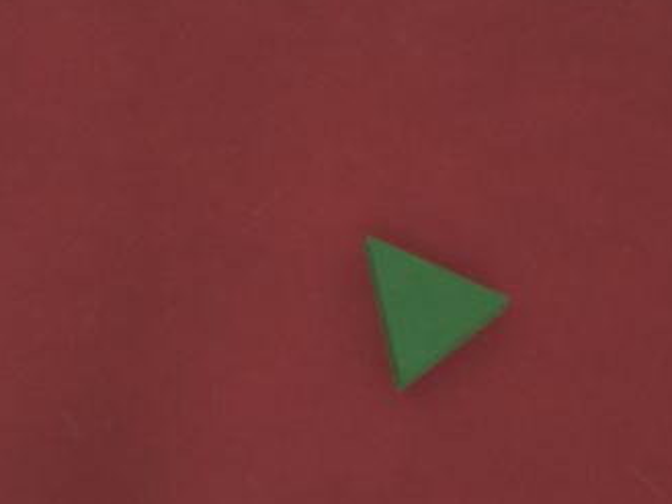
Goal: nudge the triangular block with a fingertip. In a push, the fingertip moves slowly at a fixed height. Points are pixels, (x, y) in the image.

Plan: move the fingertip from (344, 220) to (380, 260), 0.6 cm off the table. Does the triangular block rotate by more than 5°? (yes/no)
no
